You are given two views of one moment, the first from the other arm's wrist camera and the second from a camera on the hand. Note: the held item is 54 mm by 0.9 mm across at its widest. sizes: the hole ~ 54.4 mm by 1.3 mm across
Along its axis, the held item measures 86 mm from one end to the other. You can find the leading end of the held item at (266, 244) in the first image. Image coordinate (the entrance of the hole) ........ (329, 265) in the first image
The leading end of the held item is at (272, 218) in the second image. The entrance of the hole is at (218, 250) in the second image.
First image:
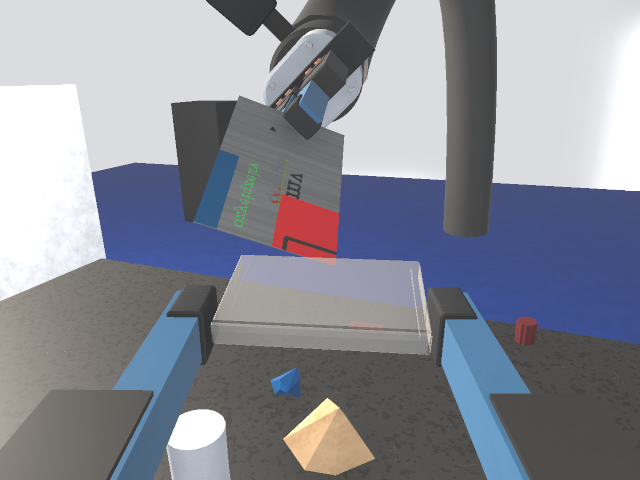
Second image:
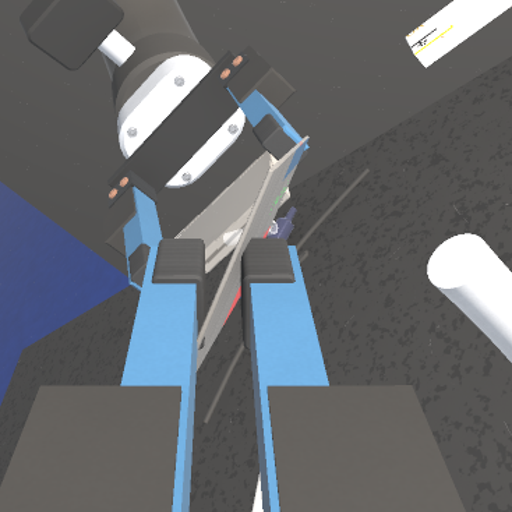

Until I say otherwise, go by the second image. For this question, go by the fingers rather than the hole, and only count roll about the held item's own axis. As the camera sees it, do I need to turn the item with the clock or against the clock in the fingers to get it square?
against

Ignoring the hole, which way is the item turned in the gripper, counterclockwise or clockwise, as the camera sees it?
It's turned clockwise in the gripper.

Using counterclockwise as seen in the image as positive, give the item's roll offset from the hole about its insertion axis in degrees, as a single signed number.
23

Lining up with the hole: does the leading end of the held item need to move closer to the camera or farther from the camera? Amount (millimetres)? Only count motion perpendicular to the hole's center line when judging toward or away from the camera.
farther, 15.4 mm

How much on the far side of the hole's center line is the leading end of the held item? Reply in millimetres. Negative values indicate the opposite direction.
-15.4

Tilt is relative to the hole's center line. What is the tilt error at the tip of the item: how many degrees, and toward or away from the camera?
13° away from the camera

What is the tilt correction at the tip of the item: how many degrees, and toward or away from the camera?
13° toward the camera

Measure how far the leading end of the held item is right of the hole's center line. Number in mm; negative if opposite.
17.9

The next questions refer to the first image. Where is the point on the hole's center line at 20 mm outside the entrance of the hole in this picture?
(332, 237)

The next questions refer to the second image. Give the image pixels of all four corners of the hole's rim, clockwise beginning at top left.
(163, 299), (274, 196), (277, 199), (166, 301)

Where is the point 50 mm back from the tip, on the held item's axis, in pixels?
(245, 257)

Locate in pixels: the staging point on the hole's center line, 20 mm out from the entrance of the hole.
(218, 279)

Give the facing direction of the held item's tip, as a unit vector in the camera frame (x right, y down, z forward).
[0.23, -0.13, 0.97]

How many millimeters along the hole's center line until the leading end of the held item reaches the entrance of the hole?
12.3 mm

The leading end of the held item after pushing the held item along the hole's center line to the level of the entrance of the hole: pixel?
(269, 202)

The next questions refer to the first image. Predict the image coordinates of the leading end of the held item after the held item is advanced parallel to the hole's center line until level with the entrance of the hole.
(260, 262)
